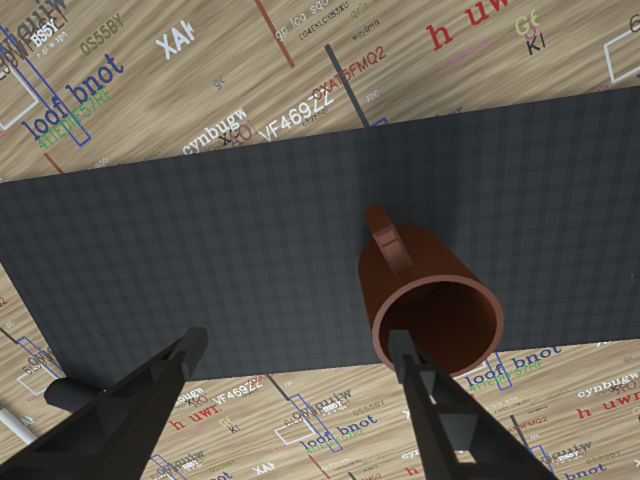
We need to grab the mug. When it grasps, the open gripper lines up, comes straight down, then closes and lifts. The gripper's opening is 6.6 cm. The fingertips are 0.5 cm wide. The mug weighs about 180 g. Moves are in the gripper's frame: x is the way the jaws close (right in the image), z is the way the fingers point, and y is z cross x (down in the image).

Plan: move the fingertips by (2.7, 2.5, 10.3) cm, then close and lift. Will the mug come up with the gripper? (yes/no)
yes

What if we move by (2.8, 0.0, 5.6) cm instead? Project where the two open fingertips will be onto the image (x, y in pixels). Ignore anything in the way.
(298, 267) and (421, 268)

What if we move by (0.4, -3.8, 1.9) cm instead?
(224, 221) and (398, 222)
